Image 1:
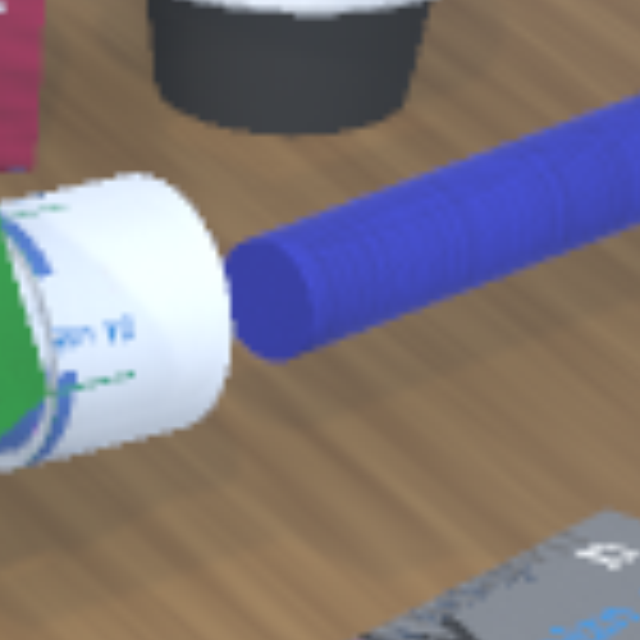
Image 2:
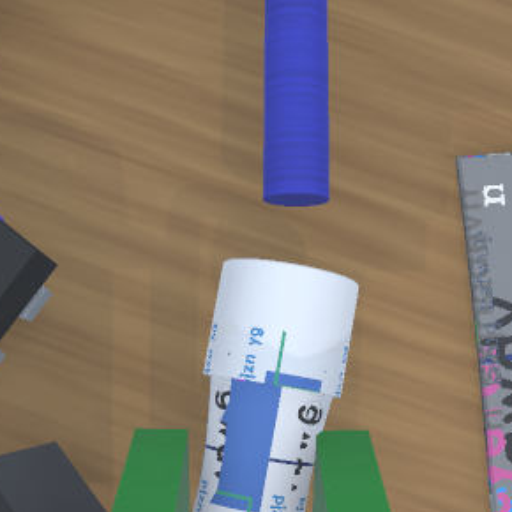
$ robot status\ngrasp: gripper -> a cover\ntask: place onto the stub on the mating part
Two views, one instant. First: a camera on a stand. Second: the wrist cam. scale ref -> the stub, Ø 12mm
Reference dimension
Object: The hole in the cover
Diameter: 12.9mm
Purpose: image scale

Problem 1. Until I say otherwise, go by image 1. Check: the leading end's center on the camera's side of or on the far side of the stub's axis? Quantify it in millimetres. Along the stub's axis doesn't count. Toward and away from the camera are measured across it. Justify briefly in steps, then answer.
Image 1: leading end at (156, 301), stub at (266, 300)
Image 2: leading end at (291, 274), stub at (296, 200)
Let g be the gap along the axis, d the offset away from image 1's camera, and s the offset downward in image 1
s ≈ -3.5 mm
In image 1 it looks 9.4 mm out along the axis: 0.73 g + 0.68 d = 9.4
In image 2 it looks -0.9 mm across the axis (right is positive): -0.86 d + 0.51 s = -0.9
Solving: g = 13.8 mm, d = -1.0 mm
So: Camera's side, 1.0 mm

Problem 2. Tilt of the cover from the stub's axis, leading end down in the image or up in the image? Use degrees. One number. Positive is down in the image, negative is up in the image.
6

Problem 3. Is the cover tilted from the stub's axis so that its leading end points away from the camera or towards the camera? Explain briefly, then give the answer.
If it were straight, the cover would be seen about 48° from end-on
It's seen about 56° from end-on
Its rear end leans 56 - 48 = 8° away from the camera, so its leading end points towards the camera
So: Towards
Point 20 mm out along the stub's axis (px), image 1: (115, 357)
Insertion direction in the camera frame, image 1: [0.77, -0.33, 0.54]
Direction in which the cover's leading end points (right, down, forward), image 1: [0.87, -0.24, 0.43]
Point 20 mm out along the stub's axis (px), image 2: (296, 311)
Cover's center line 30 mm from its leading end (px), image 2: (261, 445)
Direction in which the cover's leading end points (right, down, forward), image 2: [0.17, -0.97, 0.18]
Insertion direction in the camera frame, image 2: [0.01, -0.99, 0.16]
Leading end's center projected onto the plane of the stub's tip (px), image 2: (291, 195)
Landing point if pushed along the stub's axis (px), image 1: (260, 262)
